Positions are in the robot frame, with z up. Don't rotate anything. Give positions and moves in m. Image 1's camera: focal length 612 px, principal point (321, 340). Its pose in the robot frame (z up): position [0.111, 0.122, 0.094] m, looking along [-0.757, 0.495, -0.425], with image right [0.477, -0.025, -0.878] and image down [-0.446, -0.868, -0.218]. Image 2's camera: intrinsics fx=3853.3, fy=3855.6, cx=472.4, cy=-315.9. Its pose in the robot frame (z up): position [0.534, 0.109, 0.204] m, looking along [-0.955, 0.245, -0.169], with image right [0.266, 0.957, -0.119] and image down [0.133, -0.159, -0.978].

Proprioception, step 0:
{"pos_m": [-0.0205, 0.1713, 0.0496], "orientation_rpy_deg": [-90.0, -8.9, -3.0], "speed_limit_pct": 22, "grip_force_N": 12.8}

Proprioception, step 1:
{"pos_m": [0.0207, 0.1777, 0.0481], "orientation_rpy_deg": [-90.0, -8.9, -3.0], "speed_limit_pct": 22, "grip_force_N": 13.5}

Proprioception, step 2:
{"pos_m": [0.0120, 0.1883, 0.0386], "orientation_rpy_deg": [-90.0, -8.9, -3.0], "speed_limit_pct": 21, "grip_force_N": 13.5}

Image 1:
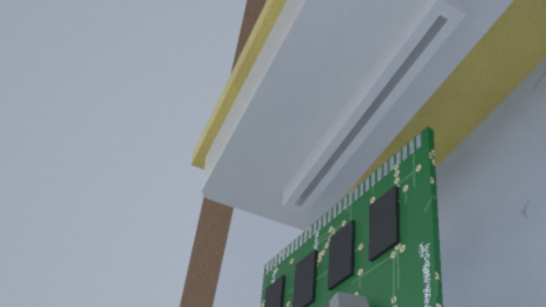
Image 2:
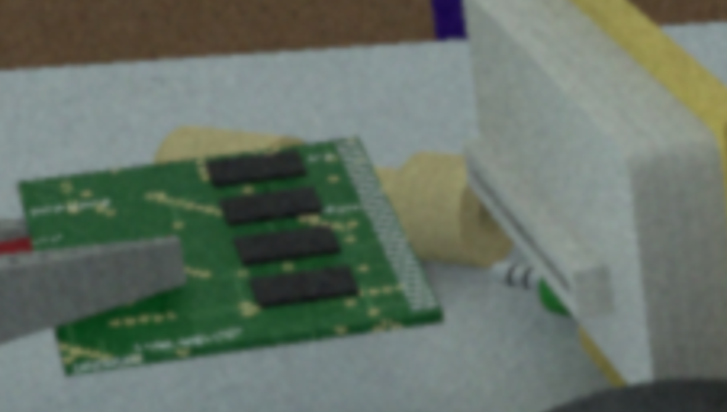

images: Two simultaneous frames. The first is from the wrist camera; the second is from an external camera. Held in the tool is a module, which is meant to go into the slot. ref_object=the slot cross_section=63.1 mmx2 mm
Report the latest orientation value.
[-90.0, -8.9, -3.0]
